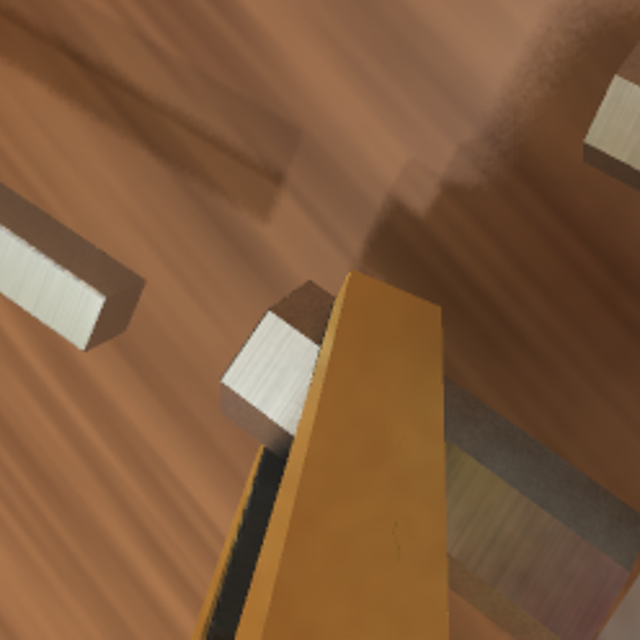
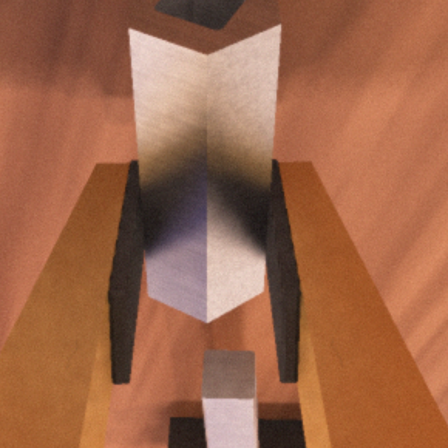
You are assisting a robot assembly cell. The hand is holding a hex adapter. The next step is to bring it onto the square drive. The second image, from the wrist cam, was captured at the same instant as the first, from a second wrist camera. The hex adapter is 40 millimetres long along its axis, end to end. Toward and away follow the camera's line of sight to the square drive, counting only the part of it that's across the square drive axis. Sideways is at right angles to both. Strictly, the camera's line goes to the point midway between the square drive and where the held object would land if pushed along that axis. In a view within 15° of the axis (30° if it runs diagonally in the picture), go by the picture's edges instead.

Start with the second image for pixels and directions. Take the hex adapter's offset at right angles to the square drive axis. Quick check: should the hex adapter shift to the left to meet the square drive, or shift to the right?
It should shift to the right.
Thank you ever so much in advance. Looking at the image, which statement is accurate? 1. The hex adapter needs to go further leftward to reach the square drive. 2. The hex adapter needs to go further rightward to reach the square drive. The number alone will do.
2
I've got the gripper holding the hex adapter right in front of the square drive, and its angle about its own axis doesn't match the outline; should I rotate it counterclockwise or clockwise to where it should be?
Rotate it 24° counterclockwise.
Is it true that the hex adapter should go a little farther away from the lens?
No
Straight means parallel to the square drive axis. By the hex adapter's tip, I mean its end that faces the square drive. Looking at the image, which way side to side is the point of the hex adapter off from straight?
Left
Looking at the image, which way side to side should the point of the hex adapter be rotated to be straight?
Right
